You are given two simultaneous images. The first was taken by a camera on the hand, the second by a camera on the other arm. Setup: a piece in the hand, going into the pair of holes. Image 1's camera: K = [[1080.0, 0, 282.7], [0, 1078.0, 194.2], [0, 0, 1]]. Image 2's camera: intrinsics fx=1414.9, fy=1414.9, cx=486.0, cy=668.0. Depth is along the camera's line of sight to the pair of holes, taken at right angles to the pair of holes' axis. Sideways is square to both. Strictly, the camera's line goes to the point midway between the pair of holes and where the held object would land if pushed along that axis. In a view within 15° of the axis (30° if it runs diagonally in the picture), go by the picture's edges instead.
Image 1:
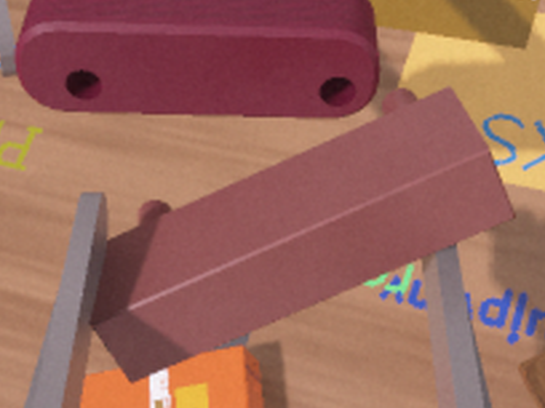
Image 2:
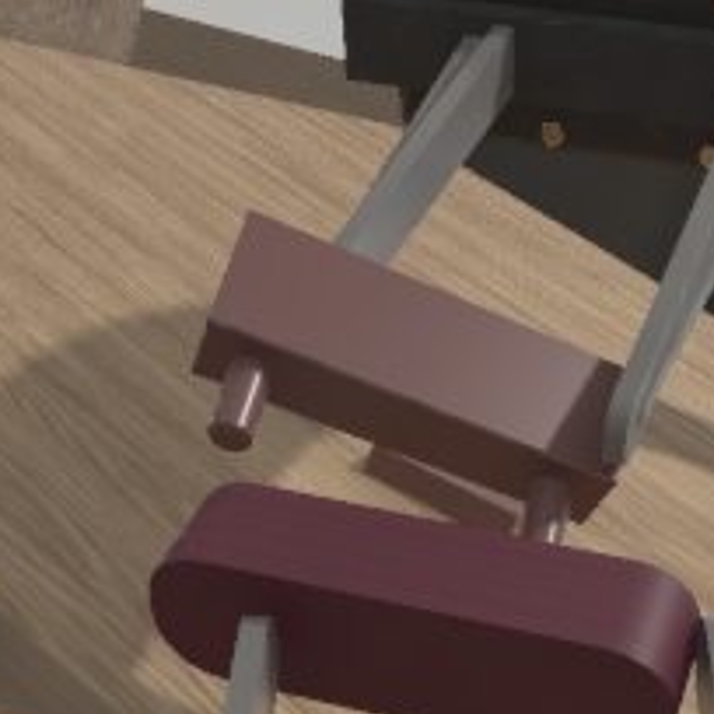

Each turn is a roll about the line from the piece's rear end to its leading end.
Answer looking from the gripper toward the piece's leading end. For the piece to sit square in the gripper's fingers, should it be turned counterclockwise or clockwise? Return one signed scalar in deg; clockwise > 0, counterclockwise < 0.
26
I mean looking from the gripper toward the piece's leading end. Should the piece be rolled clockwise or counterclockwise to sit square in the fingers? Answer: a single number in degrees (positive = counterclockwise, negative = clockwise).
-26
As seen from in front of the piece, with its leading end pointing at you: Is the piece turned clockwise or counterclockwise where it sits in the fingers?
clockwise
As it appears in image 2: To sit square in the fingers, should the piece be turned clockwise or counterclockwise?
counterclockwise
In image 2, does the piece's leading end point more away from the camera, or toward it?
toward
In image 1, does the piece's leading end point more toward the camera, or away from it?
away
